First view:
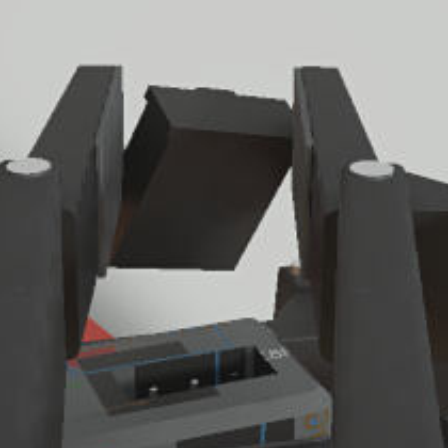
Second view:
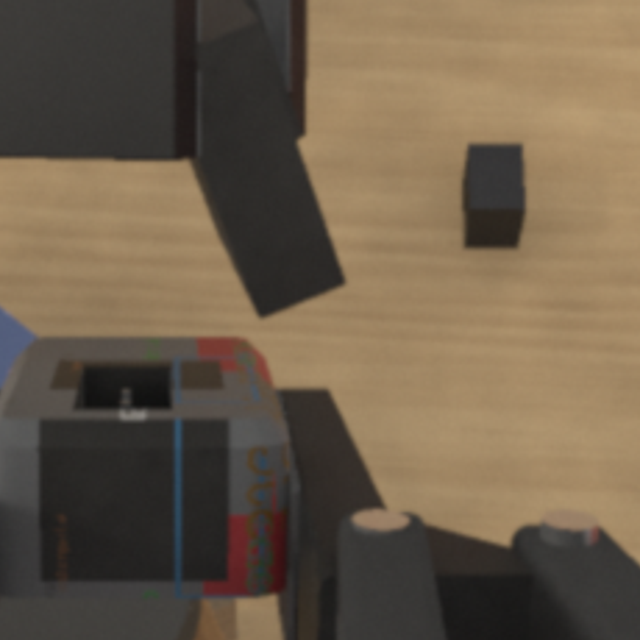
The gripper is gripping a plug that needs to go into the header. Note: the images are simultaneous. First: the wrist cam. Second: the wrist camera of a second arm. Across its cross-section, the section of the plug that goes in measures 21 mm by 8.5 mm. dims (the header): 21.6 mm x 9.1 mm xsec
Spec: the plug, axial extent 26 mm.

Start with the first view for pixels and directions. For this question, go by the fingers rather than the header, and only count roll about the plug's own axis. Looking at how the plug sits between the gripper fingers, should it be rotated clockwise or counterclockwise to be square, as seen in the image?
Clockwise
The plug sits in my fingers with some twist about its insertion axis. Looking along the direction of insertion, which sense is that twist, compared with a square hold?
Counterclockwise
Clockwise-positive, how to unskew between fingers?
+25°
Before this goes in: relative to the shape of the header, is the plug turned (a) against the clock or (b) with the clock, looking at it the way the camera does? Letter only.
a
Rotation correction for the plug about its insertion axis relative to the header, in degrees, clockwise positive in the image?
+6
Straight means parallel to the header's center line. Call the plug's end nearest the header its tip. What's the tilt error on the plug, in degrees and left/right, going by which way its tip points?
22° left
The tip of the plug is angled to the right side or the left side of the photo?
It is angled to the left side.
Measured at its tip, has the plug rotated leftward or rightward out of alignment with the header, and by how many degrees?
Leftward, 22°
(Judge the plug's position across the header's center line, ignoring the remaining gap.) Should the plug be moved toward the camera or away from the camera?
toward the camera
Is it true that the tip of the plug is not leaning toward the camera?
Yes
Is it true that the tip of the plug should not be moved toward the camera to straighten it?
No
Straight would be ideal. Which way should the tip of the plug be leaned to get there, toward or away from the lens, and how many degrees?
Toward the lens, 15°
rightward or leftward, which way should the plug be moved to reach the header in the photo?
rightward
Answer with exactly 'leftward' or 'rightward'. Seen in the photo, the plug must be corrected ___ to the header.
rightward
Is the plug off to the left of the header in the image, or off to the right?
It's off to the left.
